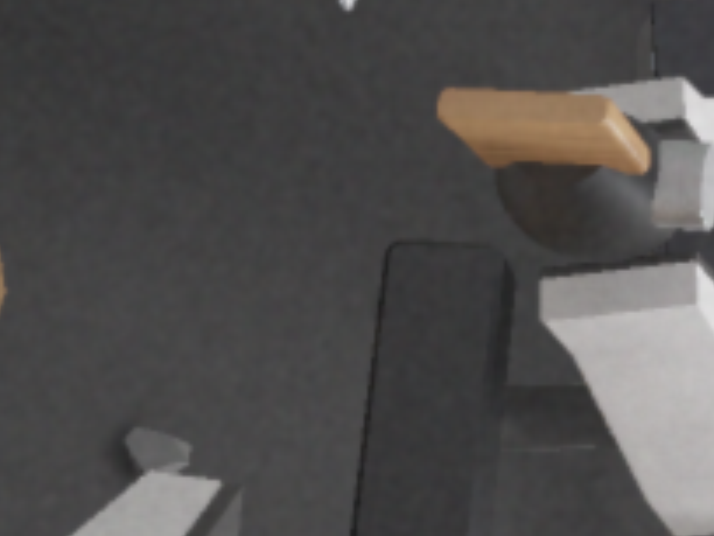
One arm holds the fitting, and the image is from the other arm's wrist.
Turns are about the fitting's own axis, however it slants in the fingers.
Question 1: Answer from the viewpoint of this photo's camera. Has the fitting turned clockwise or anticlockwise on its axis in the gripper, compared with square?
clockwise

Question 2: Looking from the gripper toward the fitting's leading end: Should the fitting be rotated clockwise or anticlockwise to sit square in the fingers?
clockwise
